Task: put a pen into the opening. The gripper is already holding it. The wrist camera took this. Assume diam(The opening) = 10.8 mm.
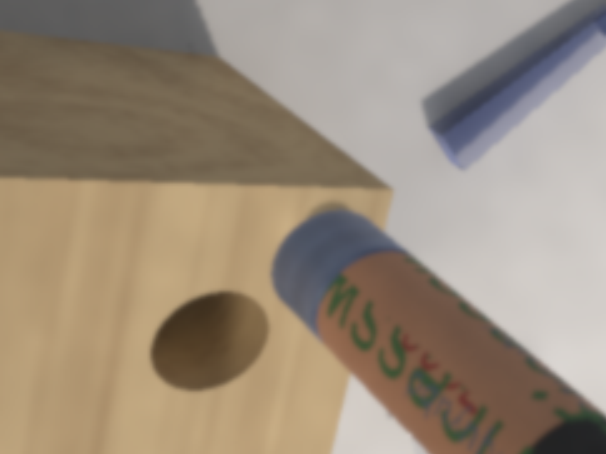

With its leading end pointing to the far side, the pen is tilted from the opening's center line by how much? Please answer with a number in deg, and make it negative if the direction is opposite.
0
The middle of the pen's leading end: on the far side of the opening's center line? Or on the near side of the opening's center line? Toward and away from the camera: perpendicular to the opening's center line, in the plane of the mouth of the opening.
near side
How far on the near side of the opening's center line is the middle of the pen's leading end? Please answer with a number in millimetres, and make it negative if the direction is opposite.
6
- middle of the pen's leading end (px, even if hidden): (324, 257)
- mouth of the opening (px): (211, 341)
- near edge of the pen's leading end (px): (299, 227)
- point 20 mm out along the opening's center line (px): (299, 448)
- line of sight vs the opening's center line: 35°
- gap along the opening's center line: 10 mm
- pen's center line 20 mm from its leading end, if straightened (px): (434, 359)
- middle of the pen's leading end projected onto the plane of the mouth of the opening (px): (281, 218)
